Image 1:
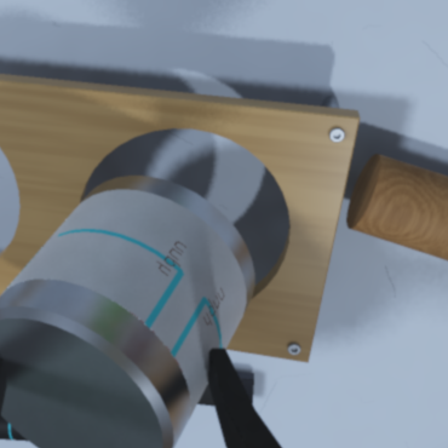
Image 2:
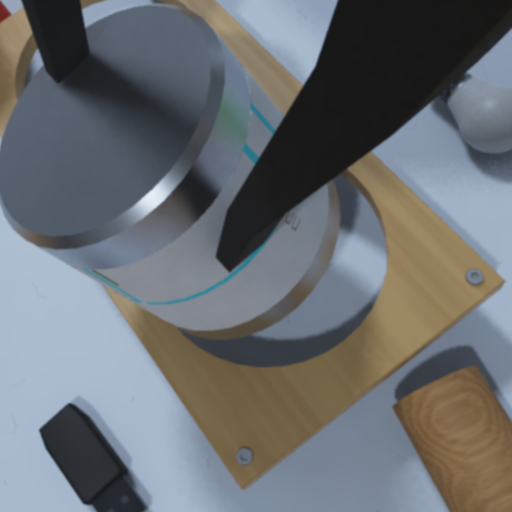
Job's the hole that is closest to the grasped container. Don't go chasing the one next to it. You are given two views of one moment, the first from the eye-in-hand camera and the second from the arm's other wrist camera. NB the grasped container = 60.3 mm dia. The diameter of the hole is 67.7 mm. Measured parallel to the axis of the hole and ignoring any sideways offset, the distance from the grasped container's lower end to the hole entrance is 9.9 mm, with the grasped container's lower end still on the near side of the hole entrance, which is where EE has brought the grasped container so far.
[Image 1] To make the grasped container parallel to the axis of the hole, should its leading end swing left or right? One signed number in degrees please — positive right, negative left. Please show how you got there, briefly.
Leading end at (163, 253)
50 mm back along its center line: (88, 363)
If it were straight, that would be at (139, 345)
The difference has a component of 46.6 px left
At about 3.81 px/mm, that's 46.6 / 3.81 = 12.2 mm
Its tail end leans asin(12.2 / 50) = 14° that way, so its leading end points right
=> -14
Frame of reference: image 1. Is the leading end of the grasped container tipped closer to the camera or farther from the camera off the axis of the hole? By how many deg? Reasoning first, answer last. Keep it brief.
Leading end at (163, 253)
50 mm back along its center line: (88, 363)
If it were straight, that would be at (139, 345)
The difference has a component of 37.8 px farther from the camera
At about 3.05 px/mm, that's 37.8 / 3.05 = 12.4 mm
Its tail end leans asin(12.4 / 50) = 14° that way, so its leading end points closer to the camera
=> closer, 14°
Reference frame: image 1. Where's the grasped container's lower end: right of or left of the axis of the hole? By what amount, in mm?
left, 3.5 mm
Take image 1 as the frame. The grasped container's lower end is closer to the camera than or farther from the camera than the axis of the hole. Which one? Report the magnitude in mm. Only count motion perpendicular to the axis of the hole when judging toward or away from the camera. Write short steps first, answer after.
Image 1: leading end at (163, 253), hole at (181, 228)
Image 2: leading end at (238, 235), hole at (264, 248)
Let g be the gap along the axis, d the offset away from image 1's camera, and s the offset to the right in image 1
s ≈ -3.5 mm
In image 1 it looks 9.0 mm out along the axis: 0.46 g + 0.89 d + 0.01 s = 9.0
In image 2 it looks -5.8 mm across the axis (right is positive): -0.97 d + 0.25 s = -5.8
Solving: g = 9.8 mm, d = 5.1 mm
=> farther, 5.1 mm
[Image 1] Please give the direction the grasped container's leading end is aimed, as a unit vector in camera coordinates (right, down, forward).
[0.49, -0.56, 0.67]
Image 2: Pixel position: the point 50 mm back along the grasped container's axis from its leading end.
(134, 147)
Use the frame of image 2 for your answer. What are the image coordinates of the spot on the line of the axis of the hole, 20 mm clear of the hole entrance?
(255, 222)
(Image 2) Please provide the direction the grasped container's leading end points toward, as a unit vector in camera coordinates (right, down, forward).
[0.54, 0.44, 0.72]
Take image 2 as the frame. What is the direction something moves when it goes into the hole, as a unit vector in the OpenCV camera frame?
[0.23, 0.41, 0.88]
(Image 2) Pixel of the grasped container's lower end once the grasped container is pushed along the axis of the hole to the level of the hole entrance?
(243, 247)
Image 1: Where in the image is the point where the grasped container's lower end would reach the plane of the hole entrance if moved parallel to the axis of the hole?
(167, 239)
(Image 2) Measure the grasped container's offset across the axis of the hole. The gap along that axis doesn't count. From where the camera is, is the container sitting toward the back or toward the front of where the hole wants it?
back
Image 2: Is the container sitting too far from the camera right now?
Yes
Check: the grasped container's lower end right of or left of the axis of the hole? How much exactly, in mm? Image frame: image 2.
left, 5.7 mm
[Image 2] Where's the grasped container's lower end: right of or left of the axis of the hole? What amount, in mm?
left, 5.7 mm
